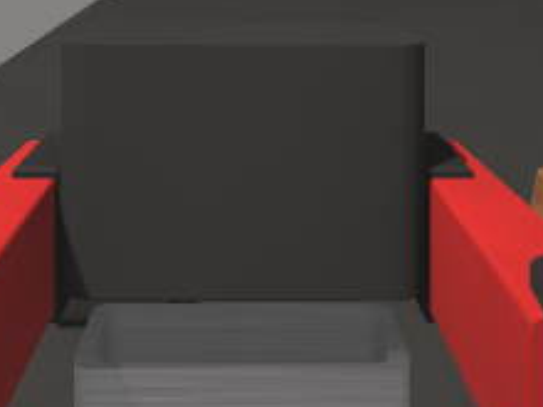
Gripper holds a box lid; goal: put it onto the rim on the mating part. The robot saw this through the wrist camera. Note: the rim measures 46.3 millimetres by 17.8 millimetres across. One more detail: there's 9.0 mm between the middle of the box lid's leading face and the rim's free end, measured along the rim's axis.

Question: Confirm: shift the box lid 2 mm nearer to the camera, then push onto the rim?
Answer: Yes. It's already straight, so go ahead.
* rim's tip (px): (241, 333)
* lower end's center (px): (242, 264)
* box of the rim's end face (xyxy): [69, 302, 413, 369]
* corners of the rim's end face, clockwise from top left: (95, 302), (388, 303), (413, 369), (69, 368)
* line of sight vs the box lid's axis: 65.8°
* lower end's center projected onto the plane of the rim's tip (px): (242, 325)
